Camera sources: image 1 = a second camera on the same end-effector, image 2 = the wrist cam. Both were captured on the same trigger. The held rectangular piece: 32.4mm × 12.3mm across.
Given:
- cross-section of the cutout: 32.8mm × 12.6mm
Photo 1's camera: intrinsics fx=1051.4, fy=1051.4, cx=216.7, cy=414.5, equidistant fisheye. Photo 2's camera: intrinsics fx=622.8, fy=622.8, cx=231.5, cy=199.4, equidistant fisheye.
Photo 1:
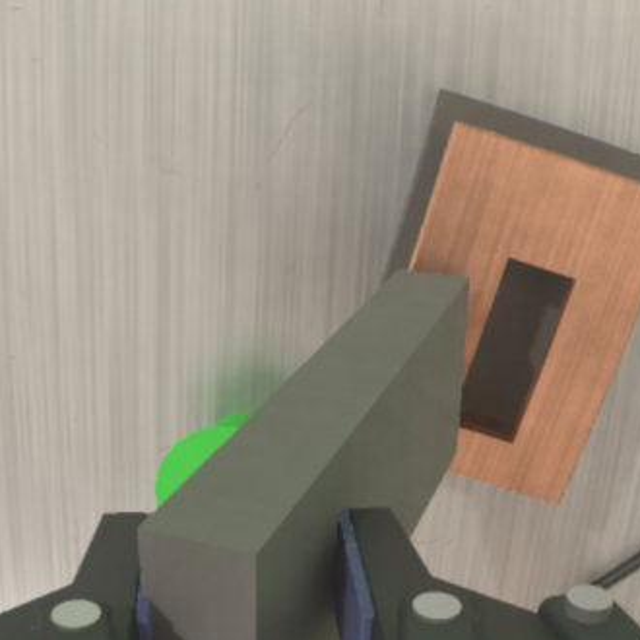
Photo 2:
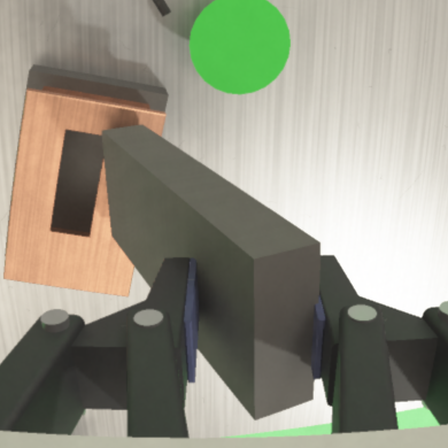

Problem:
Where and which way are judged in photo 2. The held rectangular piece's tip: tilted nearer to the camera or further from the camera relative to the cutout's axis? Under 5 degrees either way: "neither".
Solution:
neither
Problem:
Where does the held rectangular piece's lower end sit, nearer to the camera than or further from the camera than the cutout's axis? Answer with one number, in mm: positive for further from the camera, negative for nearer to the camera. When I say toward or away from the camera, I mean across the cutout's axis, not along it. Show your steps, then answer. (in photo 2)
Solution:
Photo 2: tip at [126, 181], cutout at [77, 185]
Photo 1: tip at [429, 362], cutout at [511, 353]
Let g be the gap along the axis, d the offset away from photo 2's camera, and s the offset to the right in photo 2
s ≈ 14.5 mm
In photo 2 it looks -2.9 mm out along the axis: 0.35 g + 0.93 d - 0.11 s = -2.9
In photo 1 it looks -2.1 mm out along the axis: 0.35 g - 0.85 d - 0.4 s = -2.1
Solving: g = 3.7 mm, d = -2.8 mm
Answer: -2.8
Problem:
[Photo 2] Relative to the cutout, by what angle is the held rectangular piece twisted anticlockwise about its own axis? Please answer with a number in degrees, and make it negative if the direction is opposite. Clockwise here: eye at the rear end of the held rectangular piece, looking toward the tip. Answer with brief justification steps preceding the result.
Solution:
Across its tip, its midline runs from [106, 184] to [146, 177]
Matched to the cutout, that would run from [106, 179] to [146, 182]
So it's rolled about 15° anticlockwise
Answer: 15
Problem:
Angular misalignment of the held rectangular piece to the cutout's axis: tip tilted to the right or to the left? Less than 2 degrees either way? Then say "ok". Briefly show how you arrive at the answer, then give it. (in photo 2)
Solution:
Tip at [126, 181]
50 mm back along its center line: [191, 245]
If it were straight, that would be at [133, 258]
The difference has a component of 58.0 px to the right
At about 4.52 px/mm, that's 58.0 / 4.52 = 12.8 mm
Its rear end leans asin(12.8 / 50) = 15° that way, so its tip points to the left
Answer: Left
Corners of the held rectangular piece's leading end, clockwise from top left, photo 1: [398, 268], [469, 277], [456, 452], [390, 441]
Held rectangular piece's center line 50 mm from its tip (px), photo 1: [336, 493]
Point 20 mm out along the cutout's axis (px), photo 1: [522, 396]
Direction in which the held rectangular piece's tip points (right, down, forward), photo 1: [0.42, -0.39, 0.82]
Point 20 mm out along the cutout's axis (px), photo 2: [74, 210]
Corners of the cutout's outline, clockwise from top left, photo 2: [65, 129], [107, 136], [89, 237], [49, 231]
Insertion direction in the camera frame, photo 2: [-0.19, -0.36, 0.91]
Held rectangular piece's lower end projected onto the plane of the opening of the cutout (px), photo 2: [126, 177]
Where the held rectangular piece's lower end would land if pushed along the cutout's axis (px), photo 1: [428, 355]
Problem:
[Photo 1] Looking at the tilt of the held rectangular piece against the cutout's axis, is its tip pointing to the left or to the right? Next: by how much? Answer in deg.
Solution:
Right, 15 degrees
